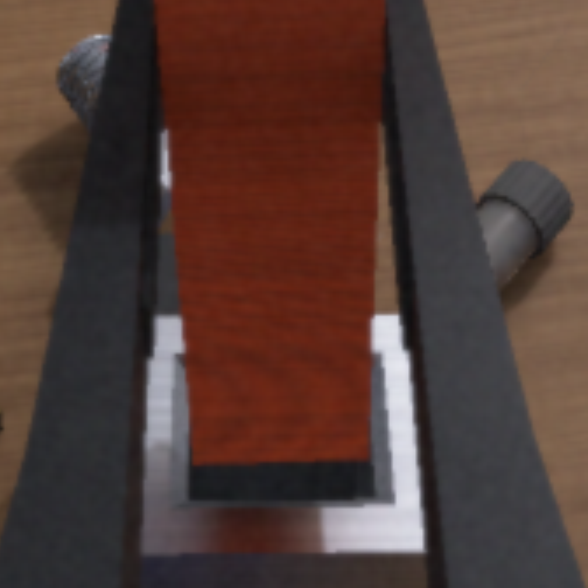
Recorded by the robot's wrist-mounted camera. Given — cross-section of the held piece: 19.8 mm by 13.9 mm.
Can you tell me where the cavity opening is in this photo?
(280, 426)
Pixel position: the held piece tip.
(279, 409)
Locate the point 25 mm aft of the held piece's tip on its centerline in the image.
(276, 281)
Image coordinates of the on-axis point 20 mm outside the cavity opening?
(286, 326)
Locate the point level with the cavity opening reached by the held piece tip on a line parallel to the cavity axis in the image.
(277, 442)
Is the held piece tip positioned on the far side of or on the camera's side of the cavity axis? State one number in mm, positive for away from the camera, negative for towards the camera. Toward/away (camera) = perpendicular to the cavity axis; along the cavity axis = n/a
-2
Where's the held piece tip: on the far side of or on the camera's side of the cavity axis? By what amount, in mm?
2 mm to the camera's side
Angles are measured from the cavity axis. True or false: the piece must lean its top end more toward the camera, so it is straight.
False
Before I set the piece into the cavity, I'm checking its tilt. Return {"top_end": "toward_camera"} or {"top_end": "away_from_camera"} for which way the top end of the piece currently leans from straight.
{"top_end": "toward_camera"}
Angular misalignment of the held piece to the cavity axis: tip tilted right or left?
right
